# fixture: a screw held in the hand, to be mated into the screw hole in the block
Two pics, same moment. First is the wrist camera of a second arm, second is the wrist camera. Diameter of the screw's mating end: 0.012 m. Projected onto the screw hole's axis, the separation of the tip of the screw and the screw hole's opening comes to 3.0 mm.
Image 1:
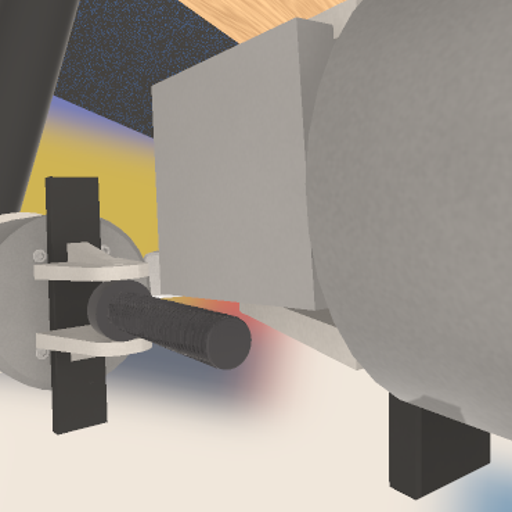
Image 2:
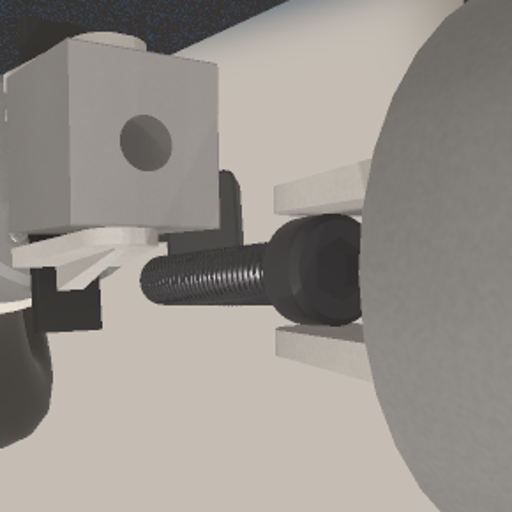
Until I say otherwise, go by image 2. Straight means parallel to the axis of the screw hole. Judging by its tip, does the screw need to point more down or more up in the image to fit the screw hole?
up
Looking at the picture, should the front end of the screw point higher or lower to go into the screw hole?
higher
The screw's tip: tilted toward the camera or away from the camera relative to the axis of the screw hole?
away
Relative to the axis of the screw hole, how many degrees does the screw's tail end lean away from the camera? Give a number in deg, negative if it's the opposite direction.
-3
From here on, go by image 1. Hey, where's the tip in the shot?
(230, 343)
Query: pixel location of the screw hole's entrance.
(237, 192)
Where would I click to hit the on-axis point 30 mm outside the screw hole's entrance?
(172, 201)
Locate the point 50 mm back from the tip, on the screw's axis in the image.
(142, 315)
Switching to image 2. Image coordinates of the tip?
(162, 280)
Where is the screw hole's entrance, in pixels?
(146, 143)
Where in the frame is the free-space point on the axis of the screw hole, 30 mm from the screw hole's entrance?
(210, 124)
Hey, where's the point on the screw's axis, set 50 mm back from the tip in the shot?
(269, 273)
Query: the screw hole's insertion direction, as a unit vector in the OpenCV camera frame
[-0.61, -0.01, 0.79]
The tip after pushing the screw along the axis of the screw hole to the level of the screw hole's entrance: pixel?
(156, 280)
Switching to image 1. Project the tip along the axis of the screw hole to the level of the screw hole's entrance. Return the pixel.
(237, 344)
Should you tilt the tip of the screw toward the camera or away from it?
away
